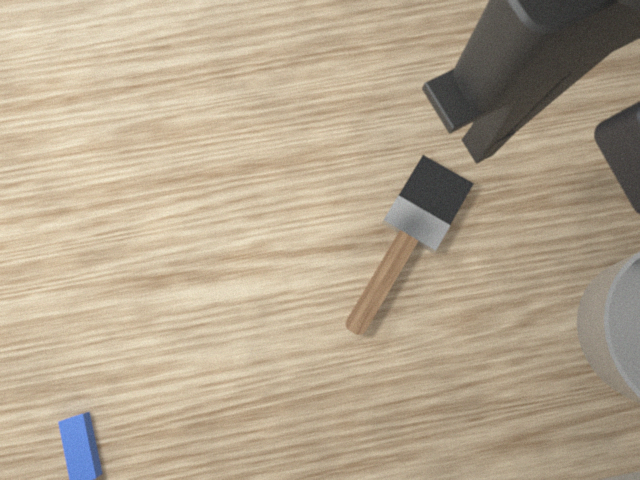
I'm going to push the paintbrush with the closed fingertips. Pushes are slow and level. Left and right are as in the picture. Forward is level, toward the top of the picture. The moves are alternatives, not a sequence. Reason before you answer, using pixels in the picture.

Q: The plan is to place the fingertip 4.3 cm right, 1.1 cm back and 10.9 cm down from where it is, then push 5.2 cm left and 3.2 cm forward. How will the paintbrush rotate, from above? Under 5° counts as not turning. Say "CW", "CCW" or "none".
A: Center of mass: [410, 231]
Path: [485, 207] to [425, 172]
Looking along the push, its line passes 5.5 cm right of the center of mass.
Pushing on the right turns it counterclockwise.
Answer: CCW

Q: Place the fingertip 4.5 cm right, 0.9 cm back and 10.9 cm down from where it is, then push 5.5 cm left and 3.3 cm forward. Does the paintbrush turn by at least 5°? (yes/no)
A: Center of mass: [410, 231]
Path: [487, 204] to [424, 168]
Looking along the push, its line passes 5.8 cm right of the center of mass.
Pushing on the right turns it counterclockwise.
Answer: yes

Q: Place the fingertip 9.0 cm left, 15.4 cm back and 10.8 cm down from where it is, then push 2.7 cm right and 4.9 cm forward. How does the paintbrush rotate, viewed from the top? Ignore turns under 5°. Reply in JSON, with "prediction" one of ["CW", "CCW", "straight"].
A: Center of mass: [410, 231]
Path: [336, 372] to [368, 313]
The line of the push goes through the center of mass.
That leaves almost no lever to turn it.
Answer: {"prediction": "straight"}

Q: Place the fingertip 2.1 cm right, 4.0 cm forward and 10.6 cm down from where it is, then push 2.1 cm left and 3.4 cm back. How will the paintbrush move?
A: Center of mass: [410, 231]
Path: [457, 151] to [436, 187]
Looking along the push, its line passes 0.1 cm right of the center of mass.
That leaves almost no lever to turn it.
Answer: It slides along with almost no turn.

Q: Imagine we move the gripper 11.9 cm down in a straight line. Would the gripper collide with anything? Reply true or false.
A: Path of the gripper's tip: [477, 147] to [433, 197]
Height above the table: 11.4 cm to -0.6 cm
After 10.3 cm, a finger hits the paintbrush at [443, 200].
Answer: true
